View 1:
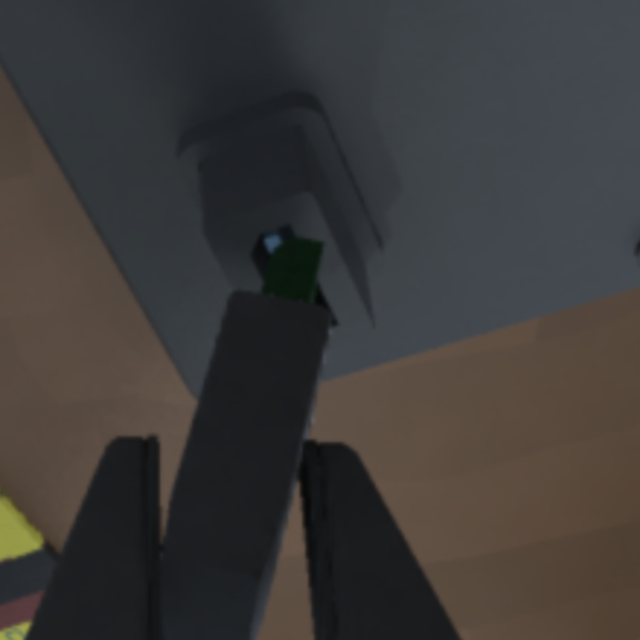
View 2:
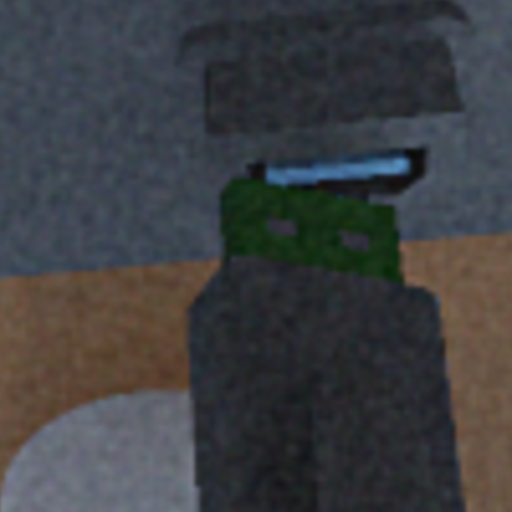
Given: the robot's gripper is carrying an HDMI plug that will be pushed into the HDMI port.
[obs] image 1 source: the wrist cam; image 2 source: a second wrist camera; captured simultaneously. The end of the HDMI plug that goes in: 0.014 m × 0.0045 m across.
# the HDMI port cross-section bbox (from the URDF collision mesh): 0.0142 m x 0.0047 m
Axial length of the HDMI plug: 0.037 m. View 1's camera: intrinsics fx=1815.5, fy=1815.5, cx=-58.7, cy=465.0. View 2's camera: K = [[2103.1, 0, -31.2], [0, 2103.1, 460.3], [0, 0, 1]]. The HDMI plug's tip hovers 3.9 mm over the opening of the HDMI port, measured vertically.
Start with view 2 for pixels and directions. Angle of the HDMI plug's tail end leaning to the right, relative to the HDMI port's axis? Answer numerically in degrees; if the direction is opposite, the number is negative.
-2

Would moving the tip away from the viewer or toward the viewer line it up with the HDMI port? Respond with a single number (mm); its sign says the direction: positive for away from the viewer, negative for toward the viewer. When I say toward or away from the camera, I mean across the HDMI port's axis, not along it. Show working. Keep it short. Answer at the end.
View 2: tip at x=302, y=204, HDMI port at x=336, y=178
View 1: tip at x=291, y=286, HDMI port at x=291, y=283
Let g be the gap along the axis, d the offset away from view 2's camera, and s the offset to the right in view 2
s ≈ -3.0 mm
In view 2 it looks 1.6 mm out along the axis: 0.62 g + 0.78 d + 0.01 s = 1.6
In view 1 it looks 0.0 mm across the axis (right is positive): -0.95 d + 0.32 s = 0.0
Solving: g = 3.9 mm, d = -1.0 mm
Answer: 1.0

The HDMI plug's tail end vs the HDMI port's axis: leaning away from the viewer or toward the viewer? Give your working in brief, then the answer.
If it were straight, the HDMI plug would be seen about 39° from end-on
It's seen about 55° from end-on
Its tail end leans 55 - 39 = 16° away from the viewer, so its tip points toward the viewer
Answer: away

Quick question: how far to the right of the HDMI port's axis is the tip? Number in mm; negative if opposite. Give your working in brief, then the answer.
Tip at x=302, y=204, HDMI port at x=336, y=178
Gap along the axis ≈ 3.9 mm
Pushed straight in, it lands at x=298, y=174
Its miss has a component of 37.4 px to the left
Scale that way ≈ 12.6 px/mm
Offset = 37.4 / 12.6 = 3.0 mm
Answer: -3.0

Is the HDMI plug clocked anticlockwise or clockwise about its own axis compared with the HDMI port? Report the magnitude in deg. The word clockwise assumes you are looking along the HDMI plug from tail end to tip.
clockwise, 26°

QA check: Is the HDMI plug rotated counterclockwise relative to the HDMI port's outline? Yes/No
No
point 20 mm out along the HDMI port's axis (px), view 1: x=308, y=434
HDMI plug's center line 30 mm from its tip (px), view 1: x=222, y=544
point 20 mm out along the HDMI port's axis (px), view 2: x=360, y=346
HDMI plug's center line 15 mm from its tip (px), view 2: x=317, y=367
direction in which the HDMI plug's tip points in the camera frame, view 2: [0.00, -0.88, 0.47]
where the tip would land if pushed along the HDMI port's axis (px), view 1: x=288, y=259
